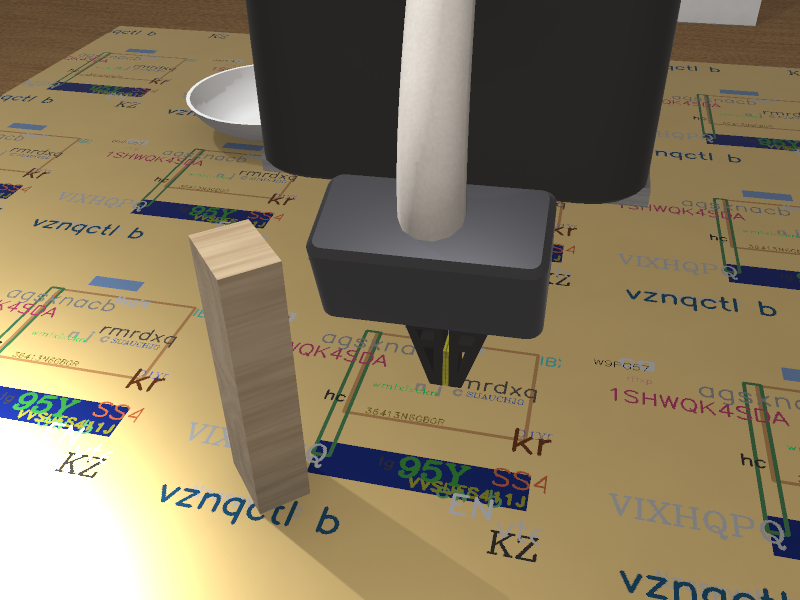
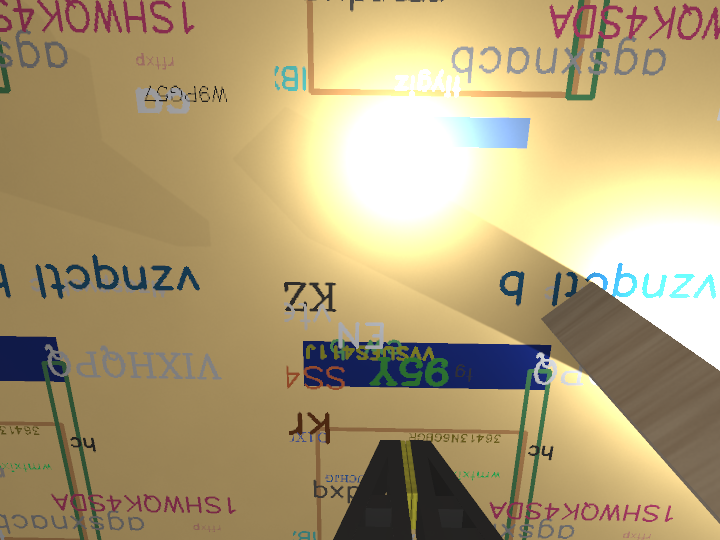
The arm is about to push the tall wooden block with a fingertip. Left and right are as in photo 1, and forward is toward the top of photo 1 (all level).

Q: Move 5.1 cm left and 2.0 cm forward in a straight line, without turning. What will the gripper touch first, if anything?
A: The tall wooden block
